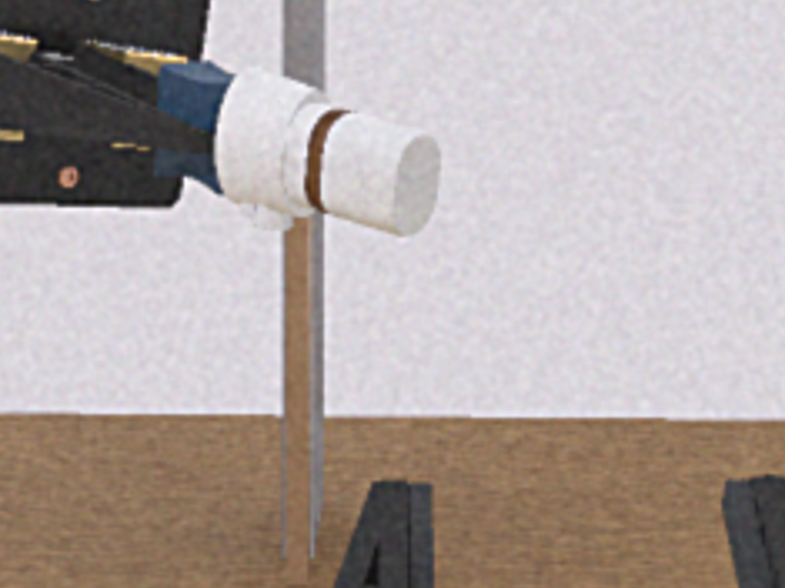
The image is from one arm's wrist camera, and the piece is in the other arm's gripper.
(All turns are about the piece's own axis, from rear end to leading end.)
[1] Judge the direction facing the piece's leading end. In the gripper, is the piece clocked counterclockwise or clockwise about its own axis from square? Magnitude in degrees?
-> Counterclockwise, 8°
